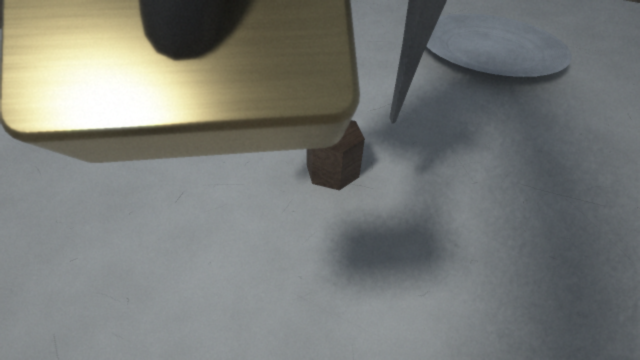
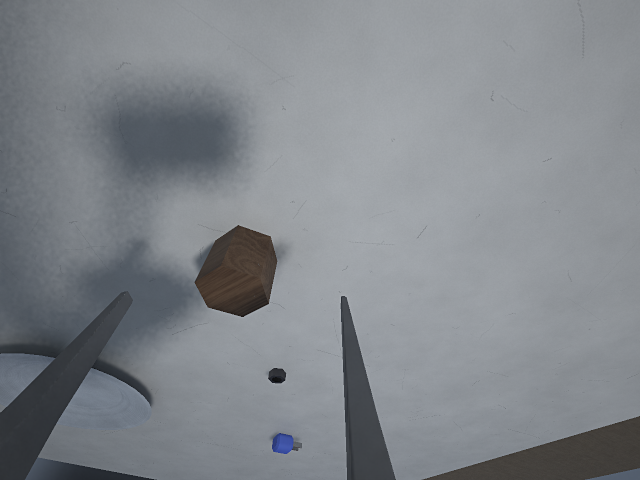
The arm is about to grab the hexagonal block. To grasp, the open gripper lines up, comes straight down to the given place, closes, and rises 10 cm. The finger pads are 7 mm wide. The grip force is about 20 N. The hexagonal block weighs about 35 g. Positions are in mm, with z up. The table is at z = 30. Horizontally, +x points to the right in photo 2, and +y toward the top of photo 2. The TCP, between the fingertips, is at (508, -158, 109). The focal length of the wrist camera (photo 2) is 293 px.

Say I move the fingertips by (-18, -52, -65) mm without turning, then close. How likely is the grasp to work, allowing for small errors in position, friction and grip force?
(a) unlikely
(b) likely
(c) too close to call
c
